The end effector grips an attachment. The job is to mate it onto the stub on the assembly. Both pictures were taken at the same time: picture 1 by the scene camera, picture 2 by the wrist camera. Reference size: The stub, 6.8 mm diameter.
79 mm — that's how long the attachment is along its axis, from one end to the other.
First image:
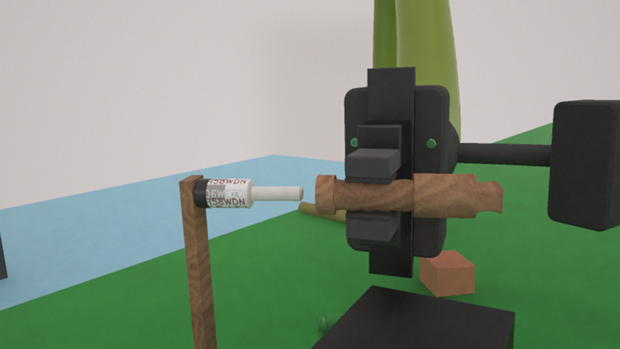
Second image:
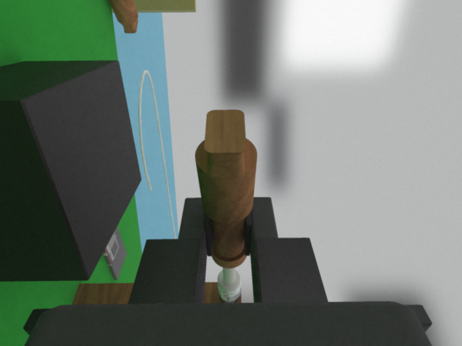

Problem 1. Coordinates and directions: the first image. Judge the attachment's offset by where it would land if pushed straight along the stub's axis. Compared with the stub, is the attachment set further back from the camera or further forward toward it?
Further forward
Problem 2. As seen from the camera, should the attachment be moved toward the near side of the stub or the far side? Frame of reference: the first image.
far
